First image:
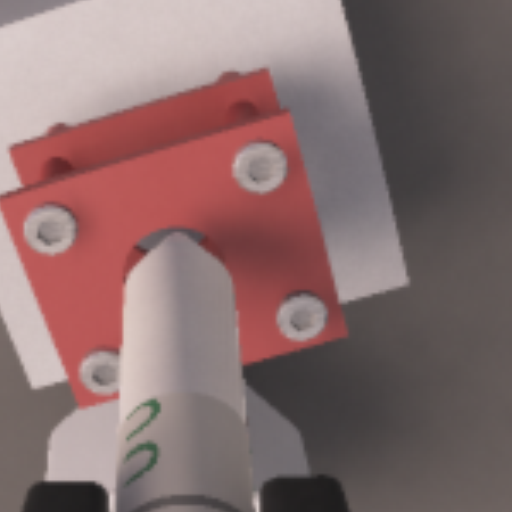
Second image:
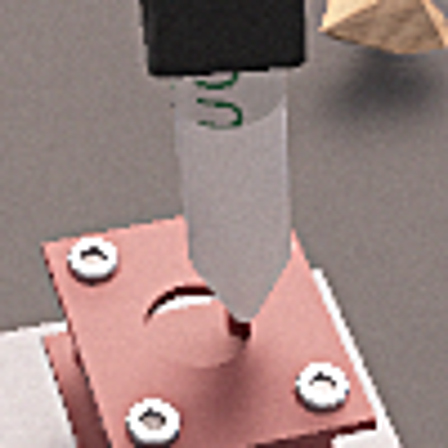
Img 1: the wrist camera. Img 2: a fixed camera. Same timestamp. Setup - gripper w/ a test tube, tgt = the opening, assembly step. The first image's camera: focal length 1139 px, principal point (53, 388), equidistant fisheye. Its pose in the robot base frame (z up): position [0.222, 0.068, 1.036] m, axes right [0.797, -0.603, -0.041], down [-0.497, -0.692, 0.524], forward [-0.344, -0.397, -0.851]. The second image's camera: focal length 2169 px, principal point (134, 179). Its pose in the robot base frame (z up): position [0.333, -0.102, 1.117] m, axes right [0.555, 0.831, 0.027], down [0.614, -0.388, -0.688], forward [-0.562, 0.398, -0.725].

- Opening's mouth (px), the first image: (175, 275)
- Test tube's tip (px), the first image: (177, 243)
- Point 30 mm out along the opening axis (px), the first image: (189, 395)
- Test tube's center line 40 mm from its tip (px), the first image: (183, 451)
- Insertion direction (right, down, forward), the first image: [0.04, -0.52, 0.85]
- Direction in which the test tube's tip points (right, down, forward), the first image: [0.07, -0.62, 0.78]
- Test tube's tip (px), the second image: (244, 312)
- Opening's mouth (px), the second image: (198, 324)
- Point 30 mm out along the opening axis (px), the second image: (210, 164)
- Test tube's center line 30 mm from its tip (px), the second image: (232, 144)
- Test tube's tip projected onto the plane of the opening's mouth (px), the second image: (243, 326)
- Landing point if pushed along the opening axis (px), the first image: (176, 234)
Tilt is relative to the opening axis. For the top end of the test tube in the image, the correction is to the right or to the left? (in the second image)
right
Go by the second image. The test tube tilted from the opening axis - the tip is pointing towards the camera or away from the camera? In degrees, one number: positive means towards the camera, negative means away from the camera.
2
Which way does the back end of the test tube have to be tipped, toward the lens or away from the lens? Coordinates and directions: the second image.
Toward the lens
